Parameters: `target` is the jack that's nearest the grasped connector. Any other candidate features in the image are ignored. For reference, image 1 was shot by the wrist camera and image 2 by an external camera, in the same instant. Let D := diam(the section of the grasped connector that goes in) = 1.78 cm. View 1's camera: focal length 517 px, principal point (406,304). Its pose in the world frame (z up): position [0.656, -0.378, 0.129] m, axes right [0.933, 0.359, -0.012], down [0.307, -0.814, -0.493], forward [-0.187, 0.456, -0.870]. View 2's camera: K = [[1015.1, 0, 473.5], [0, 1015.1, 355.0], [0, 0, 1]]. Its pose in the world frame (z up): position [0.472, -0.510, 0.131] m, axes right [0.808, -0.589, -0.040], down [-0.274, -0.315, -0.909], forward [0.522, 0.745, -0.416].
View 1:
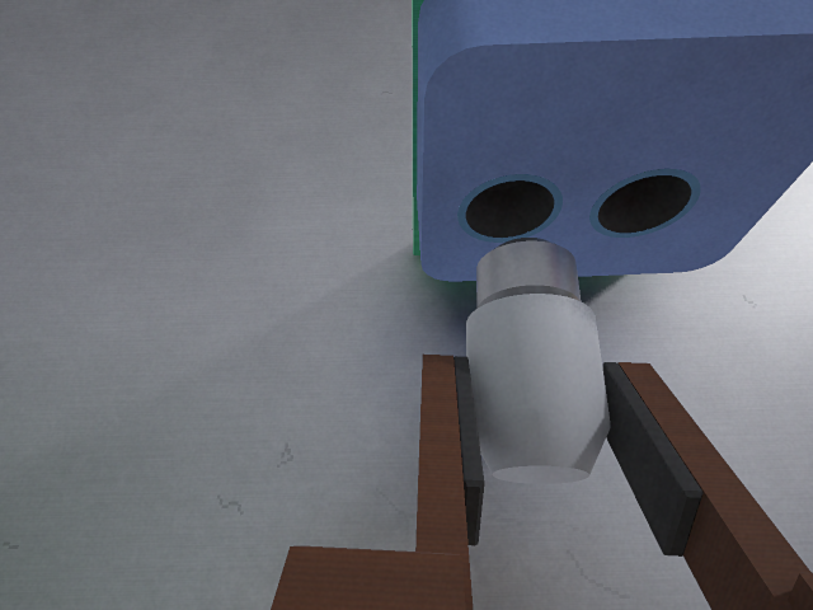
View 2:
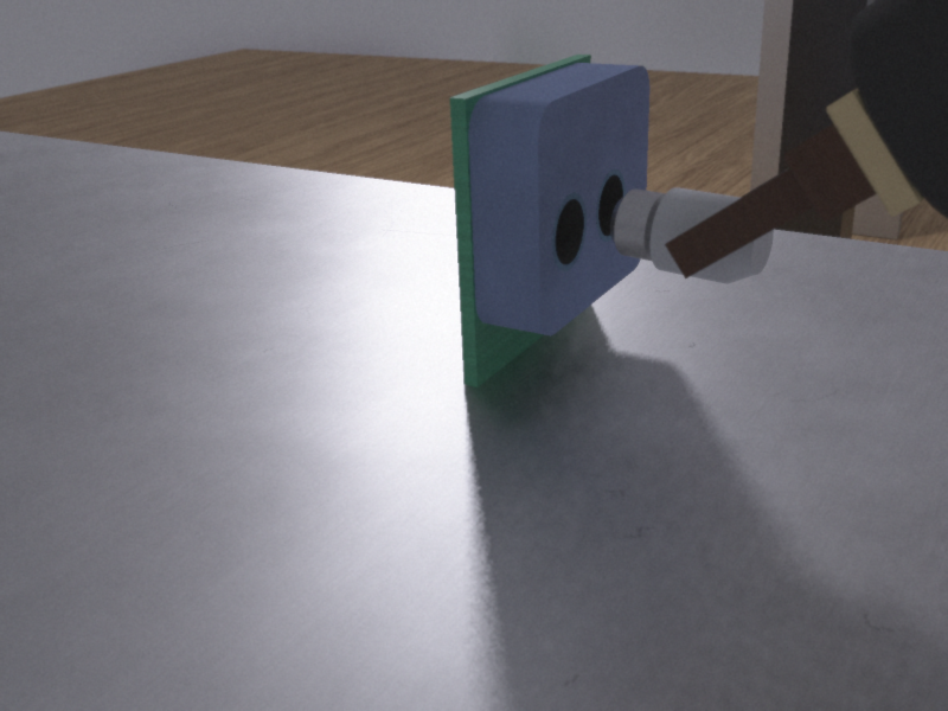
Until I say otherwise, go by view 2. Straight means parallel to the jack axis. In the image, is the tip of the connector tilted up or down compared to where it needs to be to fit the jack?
up
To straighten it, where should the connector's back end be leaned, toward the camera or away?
It should be leaned away from the camera.
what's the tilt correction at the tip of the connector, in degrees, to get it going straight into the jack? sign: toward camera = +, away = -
+4.3°
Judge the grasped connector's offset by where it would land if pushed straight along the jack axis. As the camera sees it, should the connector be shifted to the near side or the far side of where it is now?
the far side
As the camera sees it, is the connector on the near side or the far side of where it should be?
the near side
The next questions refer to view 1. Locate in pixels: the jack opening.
(509,211)
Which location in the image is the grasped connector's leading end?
(524,257)
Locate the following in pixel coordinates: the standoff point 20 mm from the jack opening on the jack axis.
(523,293)
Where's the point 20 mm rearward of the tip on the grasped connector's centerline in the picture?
(531,356)
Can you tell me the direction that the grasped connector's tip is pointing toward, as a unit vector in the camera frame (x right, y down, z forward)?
[0.05, -0.88, 0.47]
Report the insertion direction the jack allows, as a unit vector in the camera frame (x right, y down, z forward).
[-0.04, -0.87, 0.49]
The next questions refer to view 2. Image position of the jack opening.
(569,232)
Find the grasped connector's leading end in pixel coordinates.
(621,220)
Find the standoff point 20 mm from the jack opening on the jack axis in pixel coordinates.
(637,241)
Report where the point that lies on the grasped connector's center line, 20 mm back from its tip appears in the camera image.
(690,233)
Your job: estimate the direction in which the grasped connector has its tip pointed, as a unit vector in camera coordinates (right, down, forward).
[-0.81, -0.23, 0.54]
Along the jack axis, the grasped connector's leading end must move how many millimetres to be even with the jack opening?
15.3 mm
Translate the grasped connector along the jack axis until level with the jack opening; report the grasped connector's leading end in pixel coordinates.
(569,214)
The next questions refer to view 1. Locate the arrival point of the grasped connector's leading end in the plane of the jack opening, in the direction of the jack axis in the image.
(512,194)
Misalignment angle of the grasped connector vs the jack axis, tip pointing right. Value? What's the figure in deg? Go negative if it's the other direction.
5.1
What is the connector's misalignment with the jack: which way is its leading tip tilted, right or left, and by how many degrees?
Right, 5.1 degrees
